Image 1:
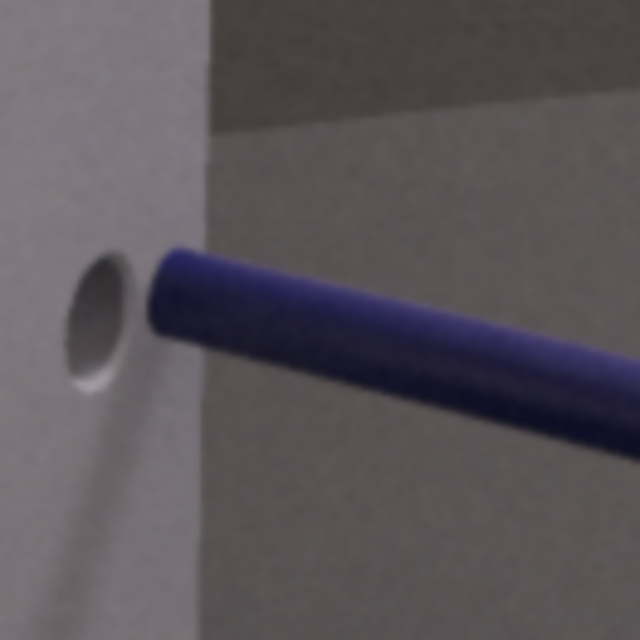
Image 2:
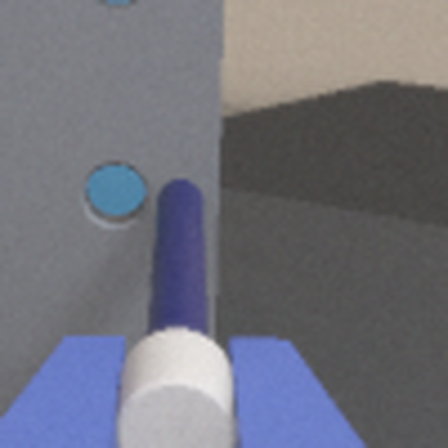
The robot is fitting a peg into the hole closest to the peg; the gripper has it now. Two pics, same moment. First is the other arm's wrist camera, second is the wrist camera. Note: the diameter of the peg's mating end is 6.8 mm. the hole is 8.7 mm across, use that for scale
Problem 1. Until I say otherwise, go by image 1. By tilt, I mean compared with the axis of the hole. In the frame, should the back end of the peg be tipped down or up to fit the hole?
up
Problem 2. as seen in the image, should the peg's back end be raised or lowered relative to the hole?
it should be raised.
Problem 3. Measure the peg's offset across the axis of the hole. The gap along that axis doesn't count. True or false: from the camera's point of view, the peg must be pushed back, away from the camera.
False
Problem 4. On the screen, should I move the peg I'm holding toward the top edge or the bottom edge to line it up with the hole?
bottom
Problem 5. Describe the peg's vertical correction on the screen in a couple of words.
Move it down
